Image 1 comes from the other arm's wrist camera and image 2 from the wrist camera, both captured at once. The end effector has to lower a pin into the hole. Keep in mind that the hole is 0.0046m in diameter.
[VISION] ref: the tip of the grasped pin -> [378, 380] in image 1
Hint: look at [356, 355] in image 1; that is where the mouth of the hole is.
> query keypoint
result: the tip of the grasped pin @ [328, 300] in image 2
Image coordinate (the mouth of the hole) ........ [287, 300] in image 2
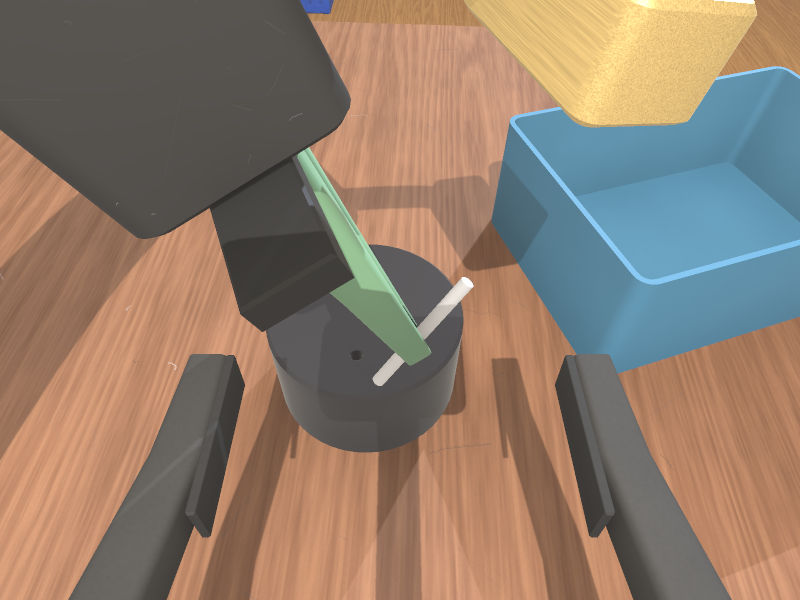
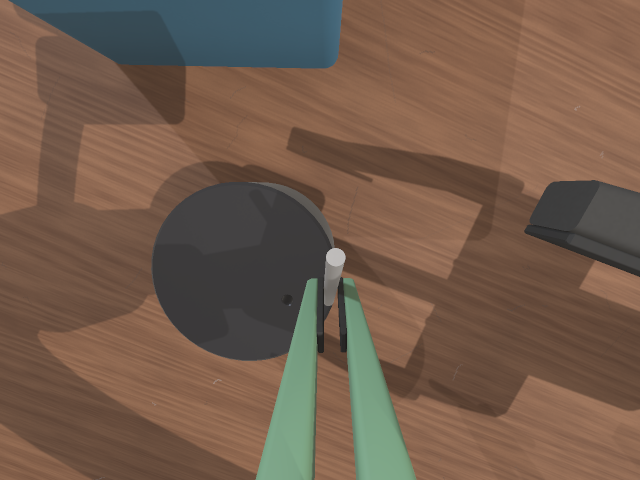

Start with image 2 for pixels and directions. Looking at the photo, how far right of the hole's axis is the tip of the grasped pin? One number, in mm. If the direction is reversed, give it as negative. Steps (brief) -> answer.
Tip at [328, 300], hole at [287, 300]
Gap along the axis ≈ 6.4 mm
Pushed straight in, it lands at [328, 294]
Its miss has a component of 39.1 px right
Scale that way ≈ 2.42 px/mm
Offset = 39.1 / 2.42 = 16.2 mm
Answer: 16.2
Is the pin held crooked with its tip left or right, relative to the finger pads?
left
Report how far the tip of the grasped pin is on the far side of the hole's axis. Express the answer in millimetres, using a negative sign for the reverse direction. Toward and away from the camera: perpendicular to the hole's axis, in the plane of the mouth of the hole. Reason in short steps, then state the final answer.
Image 2: tip at [328, 300], hole at [287, 300]
Image 1: tip at [378, 380], hole at [356, 355]
Let g be the gap along the axis, d the offset away from image 2's camera, and s the offset to the right in image 2
s ≈ 16.2 mm
In image 2 it looks -4.9 mm out along the axis: 0.41 g + 0.9 d - 0.15 s = -4.9
In image 1 it looks -9.5 mm out along the axis: 0.56 g - 0.05 d - 0.83 s = -9.5
Solving: g = 6.5 mm, d = -5.7 mm
Answer: -5.7
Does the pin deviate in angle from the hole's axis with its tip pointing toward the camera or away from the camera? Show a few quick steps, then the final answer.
Tip at [328, 300]
50 mm back along its center line: [335, 258]
If it were straight, that would be at [328, 393]
The difference has a component of 115.8 px toward the camera
At about 4.18 px/mm, that's 115.8 / 4.18 = 27.7 mm
Its tail end leans asin(27.7 / 50) = 34° that way, so its tip points away from the camera
Answer: away
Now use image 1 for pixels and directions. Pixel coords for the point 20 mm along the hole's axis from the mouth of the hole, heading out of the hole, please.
[353, 322]
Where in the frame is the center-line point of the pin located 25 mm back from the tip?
[418, 336]
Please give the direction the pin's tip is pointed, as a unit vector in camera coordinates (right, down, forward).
[-0.54, 0.65, 0.53]
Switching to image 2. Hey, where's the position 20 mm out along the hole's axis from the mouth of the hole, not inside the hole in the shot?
[279, 323]
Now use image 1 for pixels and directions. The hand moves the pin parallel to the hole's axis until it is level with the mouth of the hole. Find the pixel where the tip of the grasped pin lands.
[378, 390]
